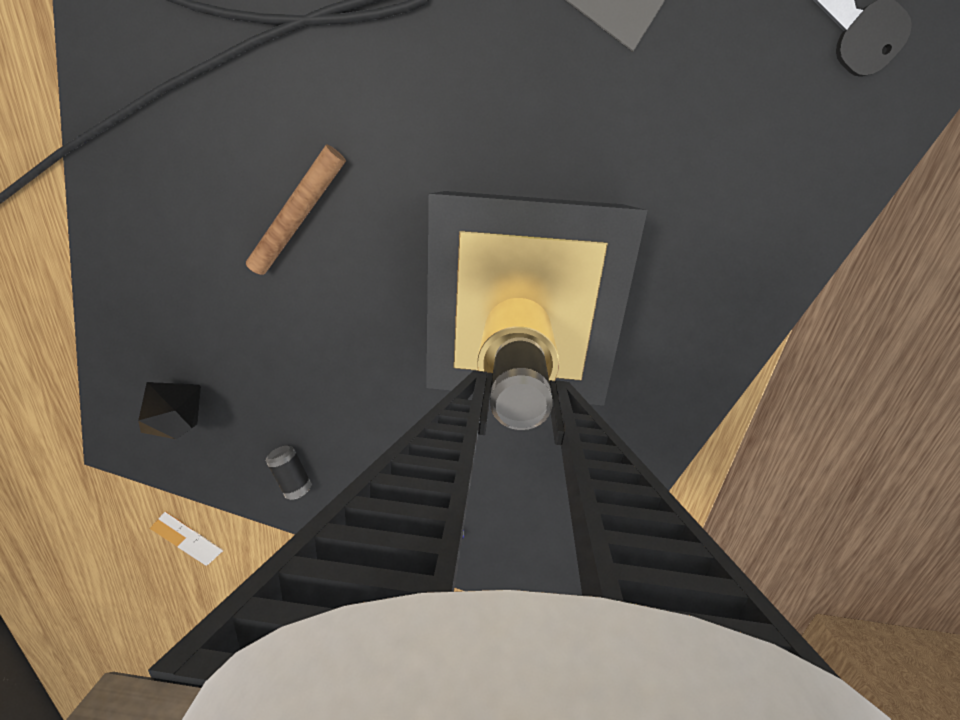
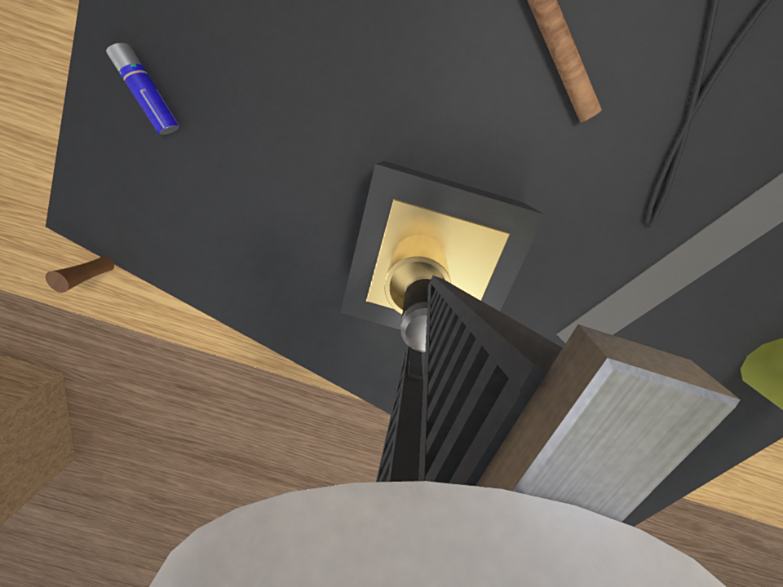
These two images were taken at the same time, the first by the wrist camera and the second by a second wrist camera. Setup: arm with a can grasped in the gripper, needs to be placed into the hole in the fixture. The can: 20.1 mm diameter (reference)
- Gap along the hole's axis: 2.2 mm
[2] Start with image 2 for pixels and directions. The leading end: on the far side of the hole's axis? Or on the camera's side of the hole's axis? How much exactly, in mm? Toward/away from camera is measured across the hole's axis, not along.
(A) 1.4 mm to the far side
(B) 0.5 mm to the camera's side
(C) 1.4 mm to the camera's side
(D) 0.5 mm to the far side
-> A
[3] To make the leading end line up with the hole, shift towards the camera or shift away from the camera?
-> Towards
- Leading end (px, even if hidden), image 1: (519, 358)
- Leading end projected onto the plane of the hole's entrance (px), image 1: (519, 356)
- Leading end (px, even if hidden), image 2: (425, 293)
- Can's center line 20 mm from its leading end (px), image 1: (520, 381)
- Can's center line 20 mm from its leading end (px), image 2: (425, 312)
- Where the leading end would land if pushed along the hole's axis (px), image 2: (424, 291)
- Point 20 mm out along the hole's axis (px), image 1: (517, 388)
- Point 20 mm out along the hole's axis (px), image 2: (417, 306)
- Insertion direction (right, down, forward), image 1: [0.08, -0.41, 0.91]
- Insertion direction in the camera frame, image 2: [0.09, -0.40, 0.91]
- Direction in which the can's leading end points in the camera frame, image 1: [0.08, -0.40, 0.91]
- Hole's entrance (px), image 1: (517, 365)
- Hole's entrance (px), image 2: (417, 288)
